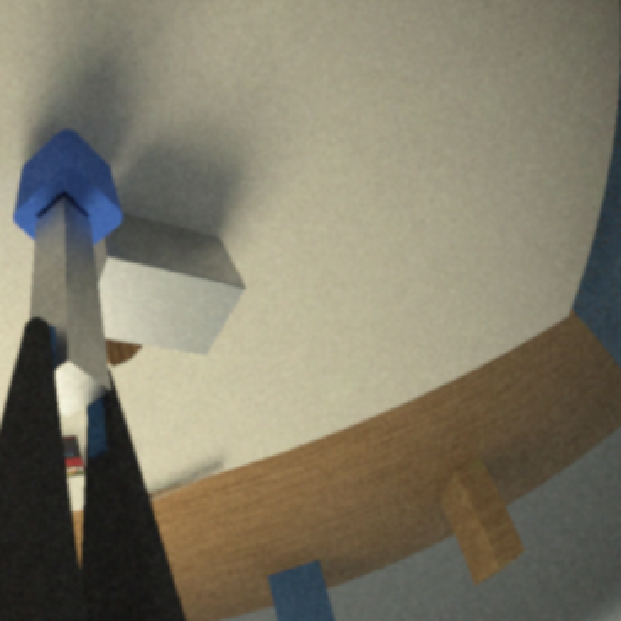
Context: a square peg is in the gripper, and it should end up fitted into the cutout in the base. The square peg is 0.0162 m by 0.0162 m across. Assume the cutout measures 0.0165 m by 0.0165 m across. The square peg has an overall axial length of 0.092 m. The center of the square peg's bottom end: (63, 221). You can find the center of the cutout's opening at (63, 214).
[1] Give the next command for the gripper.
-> It's lined up and straight, so guide it straight in.
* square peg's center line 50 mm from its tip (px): (65, 294)
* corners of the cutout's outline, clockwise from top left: (36, 214), (63, 190), (90, 214), (63, 237)
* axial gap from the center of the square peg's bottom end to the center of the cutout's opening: 6 mm
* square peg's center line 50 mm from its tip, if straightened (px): (65, 294)
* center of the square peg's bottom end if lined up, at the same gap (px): (63, 221)
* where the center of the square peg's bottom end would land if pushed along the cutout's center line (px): (63, 214)
